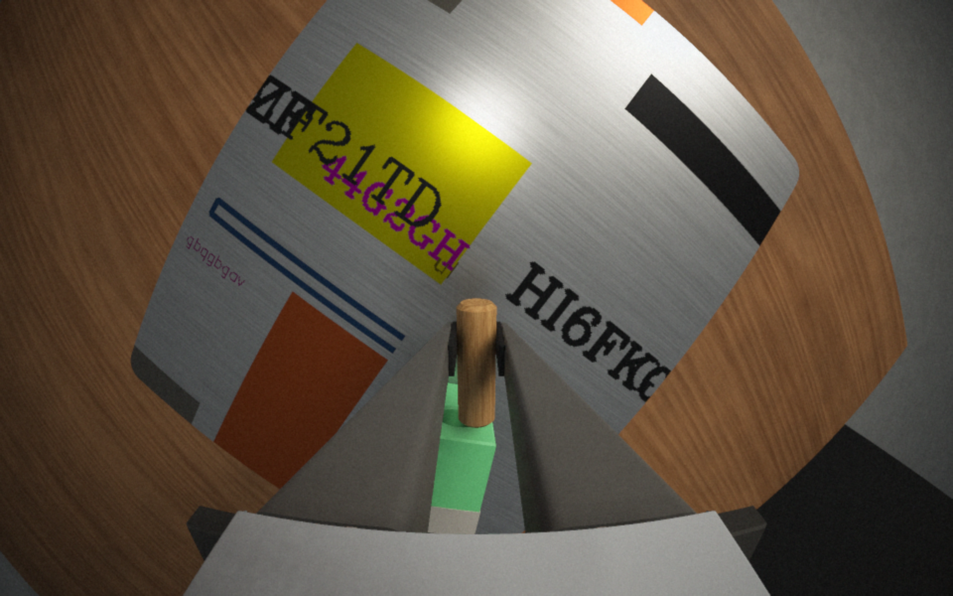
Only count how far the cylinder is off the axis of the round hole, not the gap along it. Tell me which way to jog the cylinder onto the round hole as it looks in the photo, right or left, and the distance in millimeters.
Left, 9 millimeters
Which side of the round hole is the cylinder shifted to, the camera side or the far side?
The camera side, 13 mm.
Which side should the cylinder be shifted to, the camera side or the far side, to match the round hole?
The far side, 13 mm.
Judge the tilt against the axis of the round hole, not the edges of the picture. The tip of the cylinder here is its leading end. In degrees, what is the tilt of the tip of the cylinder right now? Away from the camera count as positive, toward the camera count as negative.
+3°
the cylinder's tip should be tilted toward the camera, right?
yes
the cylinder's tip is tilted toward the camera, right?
no
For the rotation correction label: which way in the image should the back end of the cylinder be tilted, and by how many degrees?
Right, 10°
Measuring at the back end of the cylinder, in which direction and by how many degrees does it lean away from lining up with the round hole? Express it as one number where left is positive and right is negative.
+10°
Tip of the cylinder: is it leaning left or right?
Right.
